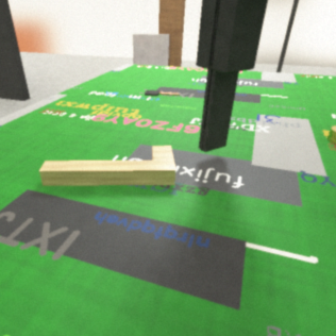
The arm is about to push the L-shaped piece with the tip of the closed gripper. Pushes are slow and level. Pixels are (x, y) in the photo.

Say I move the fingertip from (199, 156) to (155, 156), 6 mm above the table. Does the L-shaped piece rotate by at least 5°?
Yes.
